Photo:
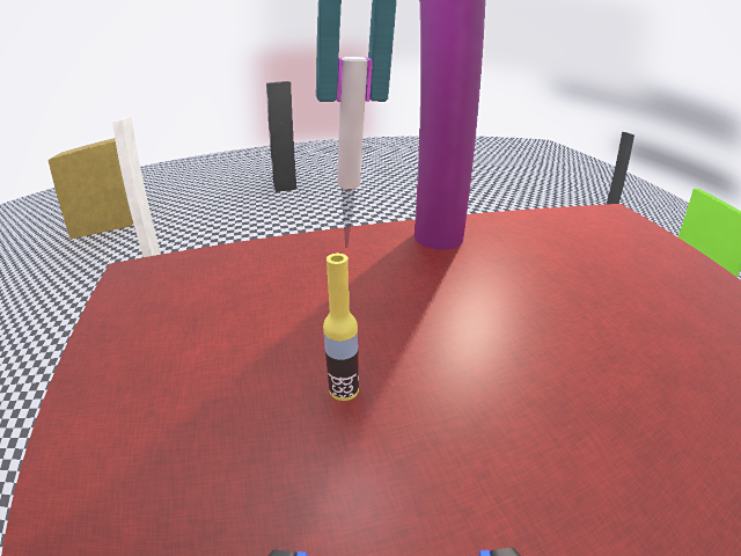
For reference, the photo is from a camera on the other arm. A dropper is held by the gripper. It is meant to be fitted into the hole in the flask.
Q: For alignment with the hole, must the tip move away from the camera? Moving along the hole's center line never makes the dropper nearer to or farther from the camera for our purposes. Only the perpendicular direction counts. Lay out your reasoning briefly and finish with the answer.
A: Tip at (346, 247), hole at (337, 258)
Gap along the axis ≈ 12.5 mm
Pushed straight in, it lands at (347, 264)
Its miss has a component of 6.8 px toward the camera
Scale that way ≈ 0.79 px/mm
Offset = 6.8 / 0.79 = 8.6 mm
So: Yes

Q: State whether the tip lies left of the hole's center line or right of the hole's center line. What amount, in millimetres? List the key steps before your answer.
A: Tip at (346, 247), hole at (337, 258)
Gap along the axis ≈ 12.5 mm
Pushed straight in, it lands at (347, 264)
Its miss has a component of 9.7 px right
Scale that way ≈ 1.58 px/mm
Offset = 9.7 / 1.58 = 6.1 mm
So: Right, 6.1 mm

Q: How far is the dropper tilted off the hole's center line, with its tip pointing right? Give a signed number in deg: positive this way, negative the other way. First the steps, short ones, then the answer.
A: Tip at (346, 247)
50 mm back along its center line: (349, 170)
If it were straight, that would be at (344, 166)
The difference has a component of 4.1 px right
At about 1.85 px/mm, that's 4.1 / 1.85 = 2.2 mm
Its tail end leans asin(2.2 / 50) = 3° that way, so its tip points left
So: -3

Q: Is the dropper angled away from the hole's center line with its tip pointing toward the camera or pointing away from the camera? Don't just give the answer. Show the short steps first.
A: If it were straight, the dropper would be seen about 62° from end-on
It's seen about 54° from end-on
Its tail end leans 62 - 54 = 8° toward the camera, so its tip points away from the camera
So: Away
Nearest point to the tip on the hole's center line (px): (336, 241)
